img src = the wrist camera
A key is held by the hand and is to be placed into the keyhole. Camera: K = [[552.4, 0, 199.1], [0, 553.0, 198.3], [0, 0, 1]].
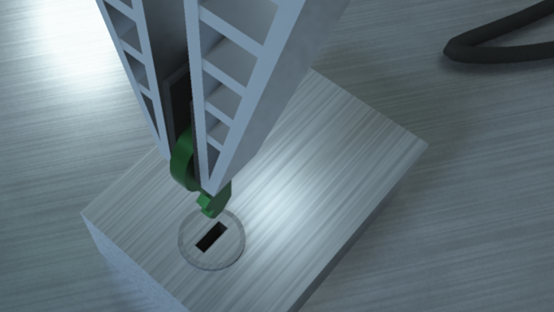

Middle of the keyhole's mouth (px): (211, 236)
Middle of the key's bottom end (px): (214, 211)
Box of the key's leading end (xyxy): [206, 204, 222, 218]
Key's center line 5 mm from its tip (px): (213, 201)
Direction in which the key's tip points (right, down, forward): [0.05, 0.47, 0.88]
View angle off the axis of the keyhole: 23°
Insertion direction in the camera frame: [0.02, 0.45, 0.89]
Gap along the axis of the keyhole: 15.2 mm
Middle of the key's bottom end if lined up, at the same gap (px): (211, 211)
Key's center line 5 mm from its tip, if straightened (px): (214, 201)
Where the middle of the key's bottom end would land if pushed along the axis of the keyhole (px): (214, 236)
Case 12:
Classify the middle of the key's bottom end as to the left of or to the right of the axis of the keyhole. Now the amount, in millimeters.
0.8 mm right
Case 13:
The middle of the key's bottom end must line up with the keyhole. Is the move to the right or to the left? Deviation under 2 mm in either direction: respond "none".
none
